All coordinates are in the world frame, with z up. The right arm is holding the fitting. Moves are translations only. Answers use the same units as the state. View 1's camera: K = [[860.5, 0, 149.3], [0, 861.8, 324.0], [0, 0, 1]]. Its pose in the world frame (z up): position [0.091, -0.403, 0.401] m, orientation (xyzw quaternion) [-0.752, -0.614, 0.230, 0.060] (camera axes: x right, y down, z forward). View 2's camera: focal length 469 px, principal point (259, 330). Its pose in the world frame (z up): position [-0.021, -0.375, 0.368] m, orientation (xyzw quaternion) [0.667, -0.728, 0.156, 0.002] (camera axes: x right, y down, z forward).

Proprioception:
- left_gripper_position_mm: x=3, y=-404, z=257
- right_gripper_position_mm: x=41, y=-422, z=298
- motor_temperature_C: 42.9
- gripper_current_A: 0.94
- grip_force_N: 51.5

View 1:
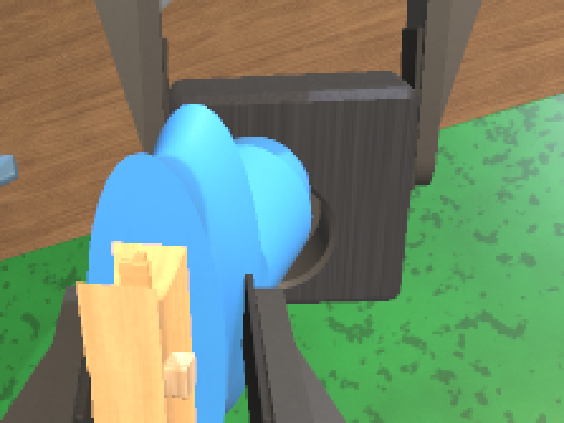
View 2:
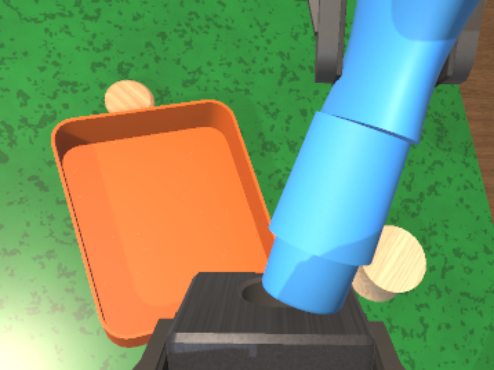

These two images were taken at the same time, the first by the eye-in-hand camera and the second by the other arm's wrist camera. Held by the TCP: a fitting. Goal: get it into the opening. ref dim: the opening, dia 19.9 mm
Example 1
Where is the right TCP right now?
x=41, y=-422, z=298
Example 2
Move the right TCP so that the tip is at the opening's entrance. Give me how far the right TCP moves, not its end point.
x=5, y=1, z=-11
